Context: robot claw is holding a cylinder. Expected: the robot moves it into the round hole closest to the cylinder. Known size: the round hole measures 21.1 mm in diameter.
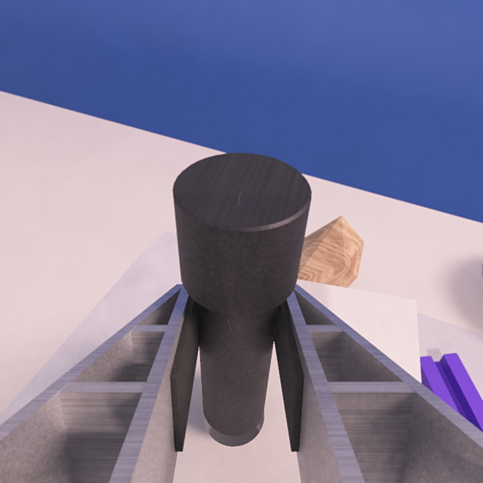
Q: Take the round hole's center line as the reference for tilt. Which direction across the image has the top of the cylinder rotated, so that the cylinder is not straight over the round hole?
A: Right
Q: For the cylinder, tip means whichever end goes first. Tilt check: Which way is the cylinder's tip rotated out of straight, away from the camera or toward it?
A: The tip is rotated 4° toward the camera.
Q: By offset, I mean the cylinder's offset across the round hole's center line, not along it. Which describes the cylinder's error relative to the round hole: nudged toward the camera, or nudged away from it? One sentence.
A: It's nudged away from the camera.
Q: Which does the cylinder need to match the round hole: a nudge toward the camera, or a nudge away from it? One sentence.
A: It needs a nudge toward the camera.
